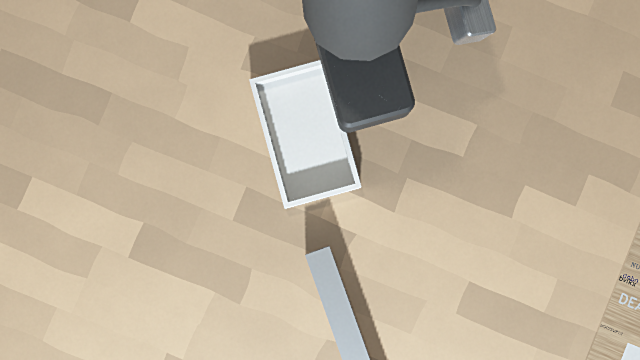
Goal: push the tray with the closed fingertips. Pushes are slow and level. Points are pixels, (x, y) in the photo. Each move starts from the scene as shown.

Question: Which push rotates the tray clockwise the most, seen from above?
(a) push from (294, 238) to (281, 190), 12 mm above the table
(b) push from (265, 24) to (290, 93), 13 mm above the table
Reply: (a)

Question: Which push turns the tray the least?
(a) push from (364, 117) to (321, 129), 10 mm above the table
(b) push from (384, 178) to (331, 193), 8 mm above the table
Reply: (a)

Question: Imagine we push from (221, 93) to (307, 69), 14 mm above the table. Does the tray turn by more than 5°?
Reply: Yes

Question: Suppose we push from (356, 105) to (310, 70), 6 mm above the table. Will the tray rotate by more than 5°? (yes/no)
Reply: yes

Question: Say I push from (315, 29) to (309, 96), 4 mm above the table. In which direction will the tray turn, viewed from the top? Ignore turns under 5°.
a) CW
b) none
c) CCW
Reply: b

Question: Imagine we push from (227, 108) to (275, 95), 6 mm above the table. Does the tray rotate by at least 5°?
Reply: Yes.

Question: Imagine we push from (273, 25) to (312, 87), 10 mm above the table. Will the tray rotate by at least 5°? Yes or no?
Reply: Yes

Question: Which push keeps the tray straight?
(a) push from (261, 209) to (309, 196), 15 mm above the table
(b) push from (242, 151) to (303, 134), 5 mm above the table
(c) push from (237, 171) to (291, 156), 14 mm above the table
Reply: (b)

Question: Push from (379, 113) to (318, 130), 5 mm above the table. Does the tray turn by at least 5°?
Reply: No.

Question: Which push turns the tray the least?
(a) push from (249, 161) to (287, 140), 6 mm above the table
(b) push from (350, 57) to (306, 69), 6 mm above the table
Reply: (a)
